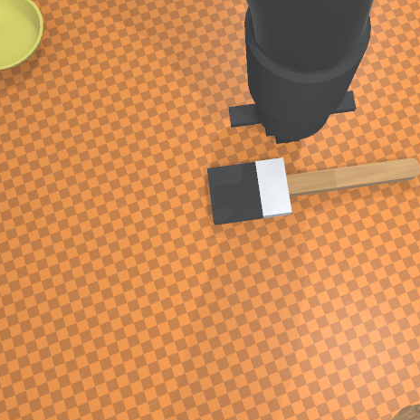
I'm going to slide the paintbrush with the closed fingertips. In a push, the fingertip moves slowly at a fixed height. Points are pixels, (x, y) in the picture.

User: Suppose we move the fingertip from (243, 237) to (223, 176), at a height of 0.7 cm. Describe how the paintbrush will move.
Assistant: It slides, and turns clockwise by about 25° (seen from above).
